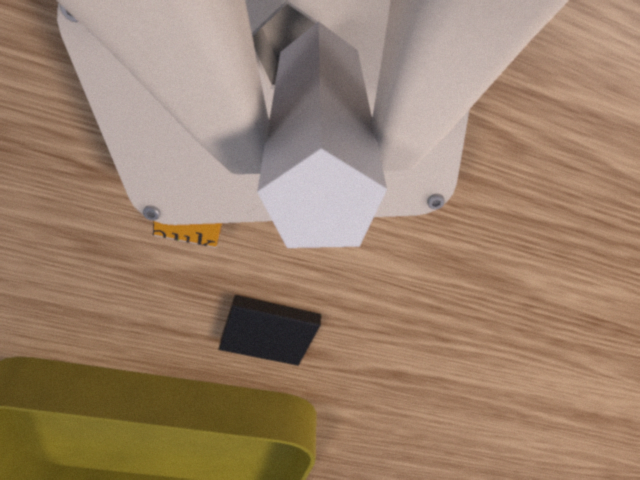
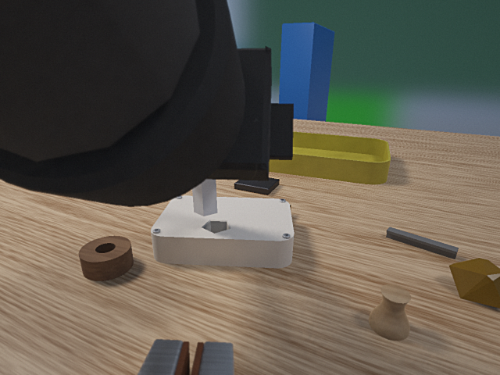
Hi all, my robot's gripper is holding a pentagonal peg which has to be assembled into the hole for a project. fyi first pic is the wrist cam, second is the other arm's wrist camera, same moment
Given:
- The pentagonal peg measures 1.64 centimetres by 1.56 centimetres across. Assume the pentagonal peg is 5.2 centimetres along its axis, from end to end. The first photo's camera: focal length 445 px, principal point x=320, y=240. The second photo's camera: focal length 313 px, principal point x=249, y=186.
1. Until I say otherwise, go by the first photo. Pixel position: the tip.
x=319, y=63

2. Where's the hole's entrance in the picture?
x=291, y=51

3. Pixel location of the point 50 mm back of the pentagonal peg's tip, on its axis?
x=322, y=200

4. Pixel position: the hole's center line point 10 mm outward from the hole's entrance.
x=289, y=66

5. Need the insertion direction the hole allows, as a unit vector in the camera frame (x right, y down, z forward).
[0.01, -0.66, 0.75]

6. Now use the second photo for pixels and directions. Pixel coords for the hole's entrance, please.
x=216, y=225

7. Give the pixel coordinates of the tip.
x=206, y=210

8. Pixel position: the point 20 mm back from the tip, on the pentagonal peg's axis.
x=204, y=183

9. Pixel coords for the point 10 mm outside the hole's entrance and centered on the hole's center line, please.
x=216, y=212

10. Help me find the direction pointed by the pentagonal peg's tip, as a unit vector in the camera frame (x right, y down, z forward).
[0.01, 0.93, 0.36]

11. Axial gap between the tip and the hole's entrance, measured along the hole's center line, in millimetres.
11.7 mm

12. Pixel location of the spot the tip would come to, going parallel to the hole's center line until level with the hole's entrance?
x=207, y=225

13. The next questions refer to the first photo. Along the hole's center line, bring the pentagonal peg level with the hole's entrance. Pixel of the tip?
x=319, y=46

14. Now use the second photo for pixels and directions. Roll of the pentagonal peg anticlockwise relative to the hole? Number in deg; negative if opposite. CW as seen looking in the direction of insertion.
-2.1

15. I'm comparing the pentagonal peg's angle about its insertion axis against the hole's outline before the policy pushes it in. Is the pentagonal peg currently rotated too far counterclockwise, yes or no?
No.

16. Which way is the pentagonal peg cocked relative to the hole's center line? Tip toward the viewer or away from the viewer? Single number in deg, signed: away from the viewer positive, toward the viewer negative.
-0.3

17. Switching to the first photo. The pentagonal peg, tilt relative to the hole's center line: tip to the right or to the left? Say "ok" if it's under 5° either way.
ok
